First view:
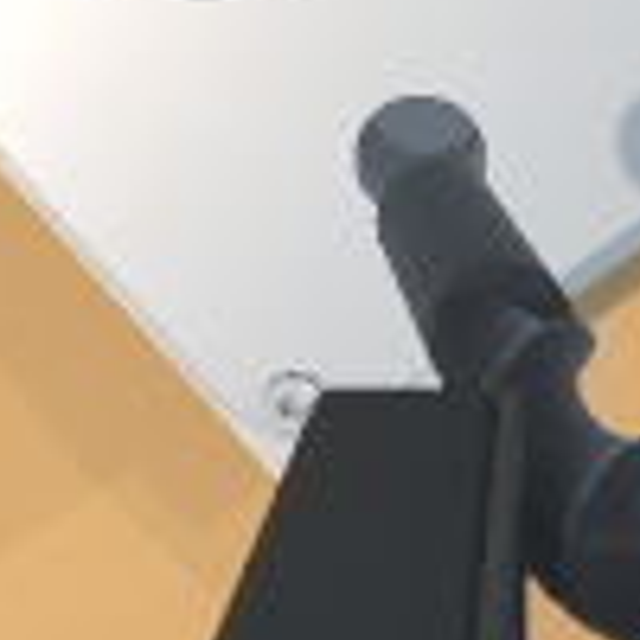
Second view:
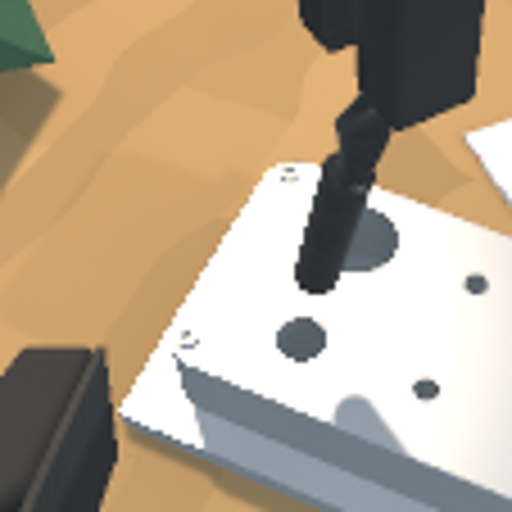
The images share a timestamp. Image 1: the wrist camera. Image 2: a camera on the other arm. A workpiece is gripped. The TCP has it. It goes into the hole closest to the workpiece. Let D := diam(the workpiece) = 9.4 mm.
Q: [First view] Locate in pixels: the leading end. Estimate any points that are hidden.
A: (436,218)
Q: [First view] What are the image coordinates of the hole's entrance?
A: (421,160)
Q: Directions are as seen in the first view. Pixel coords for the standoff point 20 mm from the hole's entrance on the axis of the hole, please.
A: (415,236)
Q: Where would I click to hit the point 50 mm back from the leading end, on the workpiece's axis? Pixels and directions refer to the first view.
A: (532,390)
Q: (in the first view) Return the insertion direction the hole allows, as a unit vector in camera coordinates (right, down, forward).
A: [-0.05, -0.46, 0.89]
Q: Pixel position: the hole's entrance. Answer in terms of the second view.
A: (301,339)
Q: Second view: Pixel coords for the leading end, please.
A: (315,277)
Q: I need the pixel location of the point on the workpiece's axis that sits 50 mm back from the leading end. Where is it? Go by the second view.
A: (363,125)
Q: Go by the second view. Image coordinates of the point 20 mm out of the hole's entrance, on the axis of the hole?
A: (298,290)
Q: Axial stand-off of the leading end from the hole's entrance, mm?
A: 25 mm
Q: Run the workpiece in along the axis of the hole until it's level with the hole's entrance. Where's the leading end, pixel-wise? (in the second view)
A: (317,339)
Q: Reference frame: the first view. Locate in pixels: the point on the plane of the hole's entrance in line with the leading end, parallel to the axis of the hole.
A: (441,125)
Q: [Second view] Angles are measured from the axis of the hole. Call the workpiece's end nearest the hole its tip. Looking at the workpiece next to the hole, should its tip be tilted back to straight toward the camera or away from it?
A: Its tip should be tilted back toward the camera.
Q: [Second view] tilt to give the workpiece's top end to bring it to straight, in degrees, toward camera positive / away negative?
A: -4°
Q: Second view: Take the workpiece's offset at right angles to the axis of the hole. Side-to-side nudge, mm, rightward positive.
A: -4 mm
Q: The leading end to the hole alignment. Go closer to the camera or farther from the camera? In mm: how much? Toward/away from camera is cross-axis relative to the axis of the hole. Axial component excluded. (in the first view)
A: farther, 3 mm
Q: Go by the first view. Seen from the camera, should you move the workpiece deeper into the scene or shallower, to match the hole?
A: Deeper
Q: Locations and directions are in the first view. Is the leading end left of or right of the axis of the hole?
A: right
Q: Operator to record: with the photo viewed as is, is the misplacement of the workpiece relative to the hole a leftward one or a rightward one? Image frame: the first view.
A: Rightward
